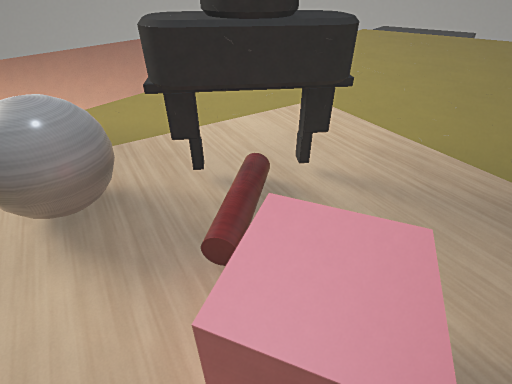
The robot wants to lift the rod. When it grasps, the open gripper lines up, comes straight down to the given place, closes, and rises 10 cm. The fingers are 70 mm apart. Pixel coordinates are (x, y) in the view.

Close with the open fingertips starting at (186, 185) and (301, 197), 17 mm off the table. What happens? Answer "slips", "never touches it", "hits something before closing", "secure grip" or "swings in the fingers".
slips
